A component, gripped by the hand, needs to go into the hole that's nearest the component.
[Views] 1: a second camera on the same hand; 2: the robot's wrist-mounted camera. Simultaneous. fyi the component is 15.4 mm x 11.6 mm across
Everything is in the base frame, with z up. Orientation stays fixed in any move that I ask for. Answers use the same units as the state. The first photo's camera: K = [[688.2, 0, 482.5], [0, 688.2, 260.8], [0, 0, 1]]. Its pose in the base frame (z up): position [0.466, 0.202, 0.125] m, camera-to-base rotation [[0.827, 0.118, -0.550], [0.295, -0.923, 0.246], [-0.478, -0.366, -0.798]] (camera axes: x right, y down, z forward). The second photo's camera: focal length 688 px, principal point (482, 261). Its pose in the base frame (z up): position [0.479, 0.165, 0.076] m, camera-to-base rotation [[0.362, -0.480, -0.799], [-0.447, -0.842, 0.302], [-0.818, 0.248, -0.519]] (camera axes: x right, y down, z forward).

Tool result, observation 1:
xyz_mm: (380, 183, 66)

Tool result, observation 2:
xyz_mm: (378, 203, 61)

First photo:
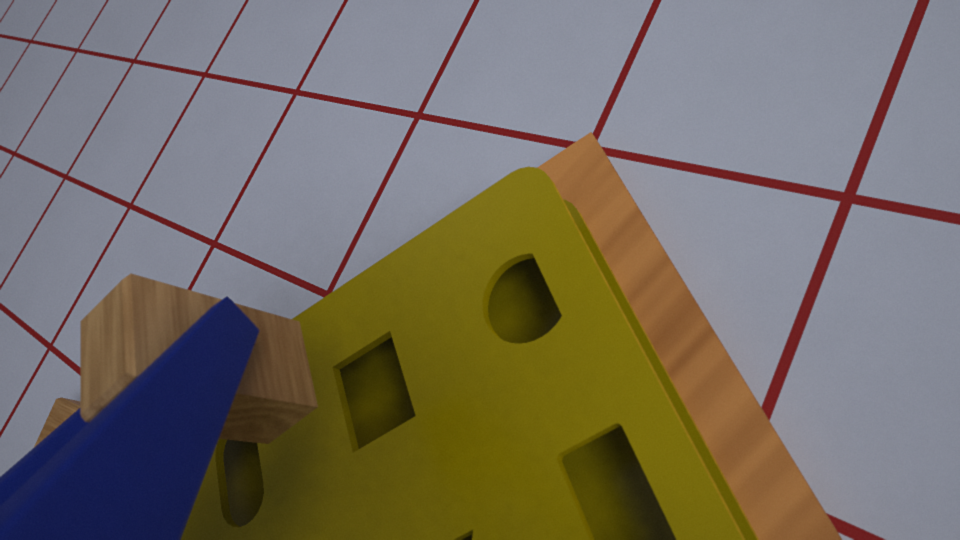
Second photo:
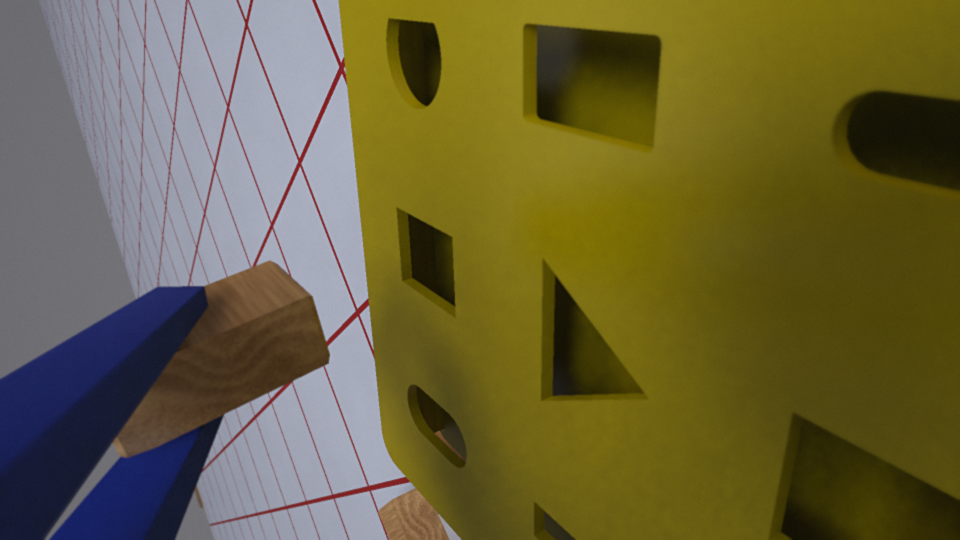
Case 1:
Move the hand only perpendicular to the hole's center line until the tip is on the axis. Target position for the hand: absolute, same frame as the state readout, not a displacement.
(375, 206, 61)
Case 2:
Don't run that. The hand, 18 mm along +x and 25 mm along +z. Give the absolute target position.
(396, 203, 86)
